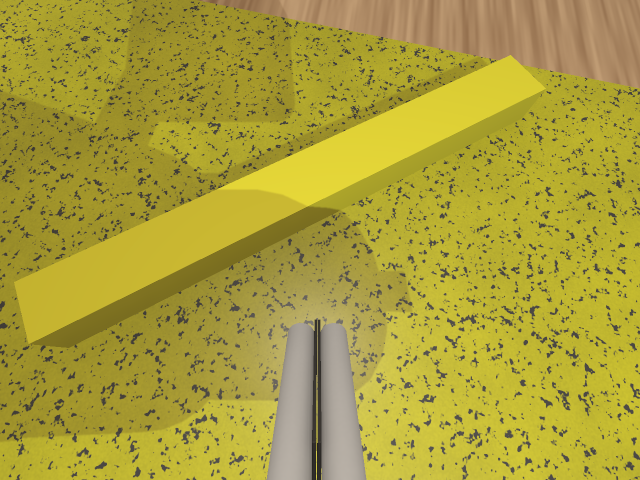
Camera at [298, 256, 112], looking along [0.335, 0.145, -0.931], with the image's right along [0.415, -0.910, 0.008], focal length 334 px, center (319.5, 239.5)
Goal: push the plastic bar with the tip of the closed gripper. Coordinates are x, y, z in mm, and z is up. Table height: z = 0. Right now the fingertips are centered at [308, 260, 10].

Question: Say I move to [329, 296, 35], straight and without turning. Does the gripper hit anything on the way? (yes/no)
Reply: no

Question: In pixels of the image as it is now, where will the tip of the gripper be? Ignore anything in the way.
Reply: [228, 190]

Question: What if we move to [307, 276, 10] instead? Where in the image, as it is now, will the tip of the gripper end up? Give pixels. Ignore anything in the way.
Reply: [270, 313]
